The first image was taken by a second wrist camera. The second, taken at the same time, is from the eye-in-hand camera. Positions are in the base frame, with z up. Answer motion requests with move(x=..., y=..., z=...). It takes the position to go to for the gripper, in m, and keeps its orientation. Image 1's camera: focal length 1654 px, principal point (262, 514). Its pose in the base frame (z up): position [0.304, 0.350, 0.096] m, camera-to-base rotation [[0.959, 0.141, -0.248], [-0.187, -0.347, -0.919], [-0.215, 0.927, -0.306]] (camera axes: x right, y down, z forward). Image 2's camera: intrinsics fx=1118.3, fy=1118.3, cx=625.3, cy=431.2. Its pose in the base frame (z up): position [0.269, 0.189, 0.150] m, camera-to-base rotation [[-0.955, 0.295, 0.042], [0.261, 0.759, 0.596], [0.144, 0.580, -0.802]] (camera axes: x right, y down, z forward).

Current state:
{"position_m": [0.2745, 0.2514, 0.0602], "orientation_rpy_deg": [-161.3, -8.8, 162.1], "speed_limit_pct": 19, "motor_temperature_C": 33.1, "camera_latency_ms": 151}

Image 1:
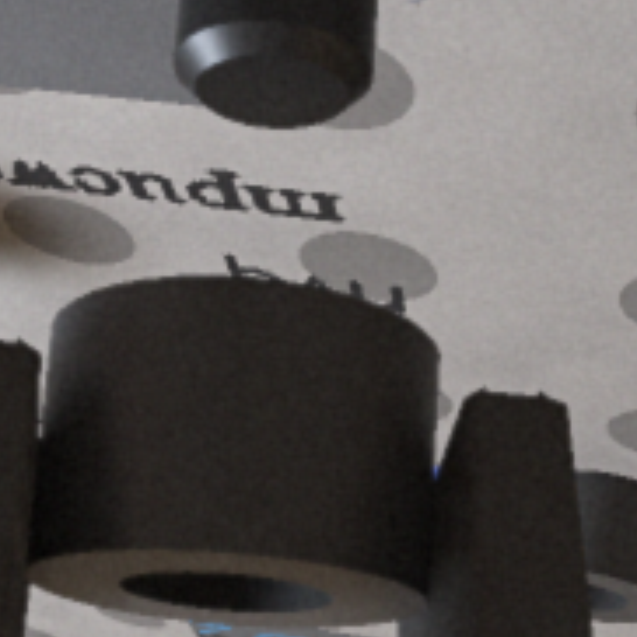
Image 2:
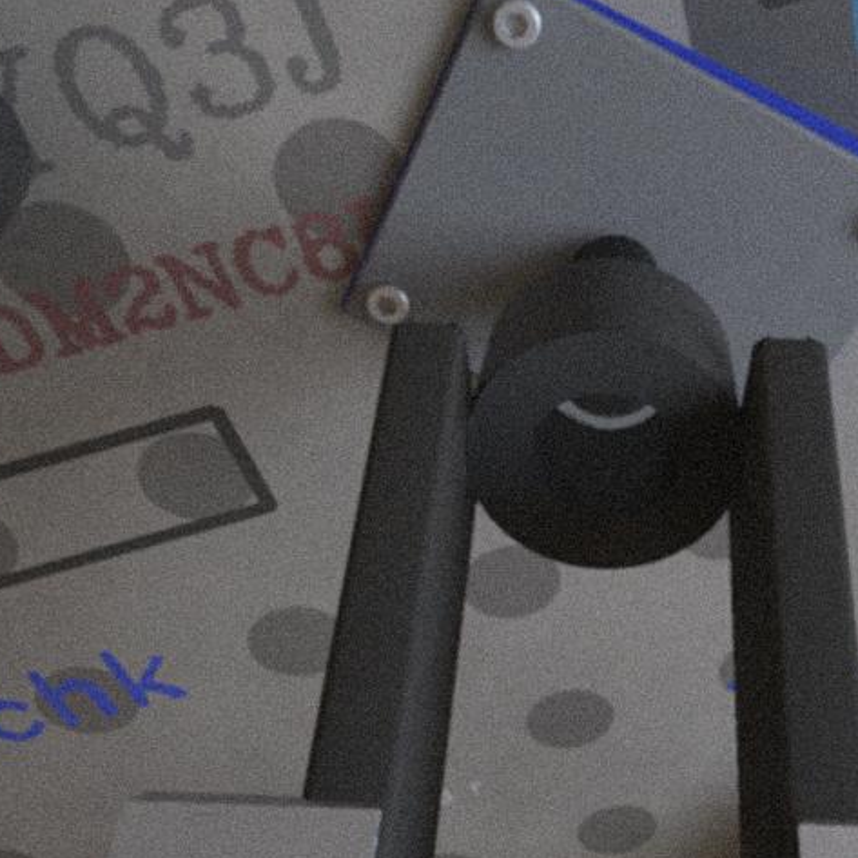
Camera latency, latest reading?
151 ms
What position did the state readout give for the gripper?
[0.2745, 0.2514, 0.0602]
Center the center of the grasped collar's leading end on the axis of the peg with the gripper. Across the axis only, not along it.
move(x=0.2769, y=0.2593, z=0.0608)
